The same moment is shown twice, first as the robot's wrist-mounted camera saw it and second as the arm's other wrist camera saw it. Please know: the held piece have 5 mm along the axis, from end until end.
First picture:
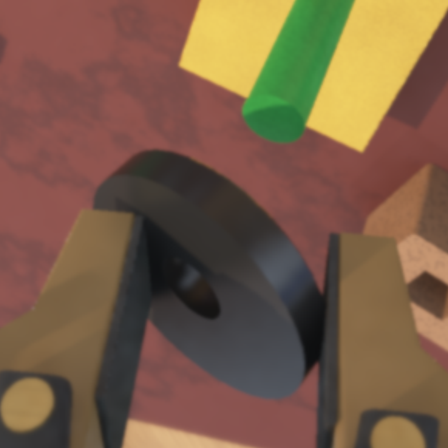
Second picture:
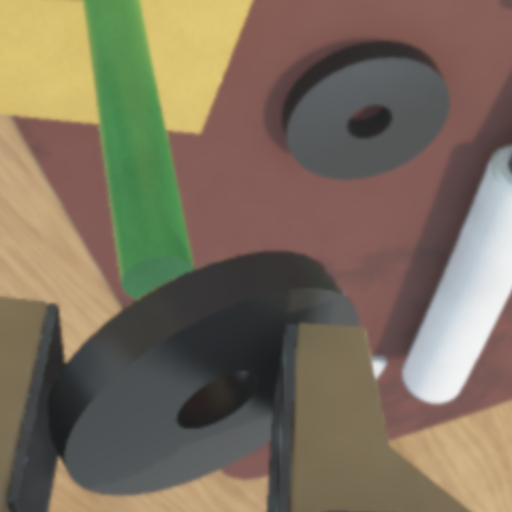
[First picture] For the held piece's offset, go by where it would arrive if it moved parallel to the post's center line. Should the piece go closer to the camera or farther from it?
Closer
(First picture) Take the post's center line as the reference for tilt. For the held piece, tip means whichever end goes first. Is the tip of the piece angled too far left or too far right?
Too far right
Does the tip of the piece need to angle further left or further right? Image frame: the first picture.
Further left
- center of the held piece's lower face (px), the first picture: (218, 258)
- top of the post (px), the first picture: (273, 119)
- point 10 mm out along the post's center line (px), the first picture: (246, 180)
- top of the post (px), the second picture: (158, 279)
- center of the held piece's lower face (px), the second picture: (193, 361)
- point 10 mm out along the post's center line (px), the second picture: (171, 354)
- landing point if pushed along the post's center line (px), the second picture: (169, 235)
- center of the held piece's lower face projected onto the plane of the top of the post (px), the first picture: (262, 157)
